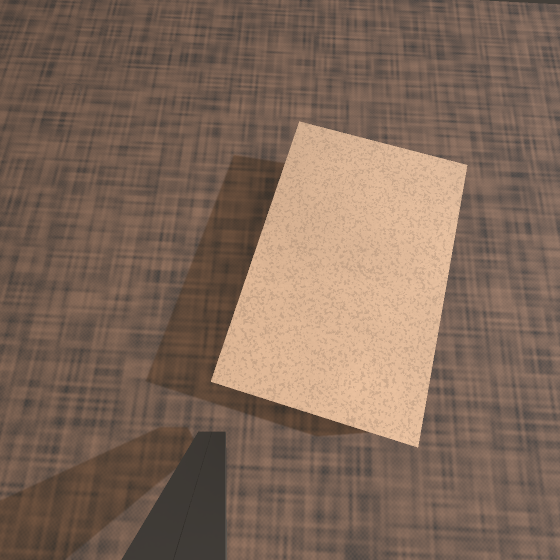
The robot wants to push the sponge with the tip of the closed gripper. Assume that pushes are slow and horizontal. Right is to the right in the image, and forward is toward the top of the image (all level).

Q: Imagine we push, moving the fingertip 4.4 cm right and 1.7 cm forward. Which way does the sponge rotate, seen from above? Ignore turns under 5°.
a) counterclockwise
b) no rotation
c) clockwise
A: a

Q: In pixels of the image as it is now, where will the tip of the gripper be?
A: (342, 387)

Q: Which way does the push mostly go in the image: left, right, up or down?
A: right
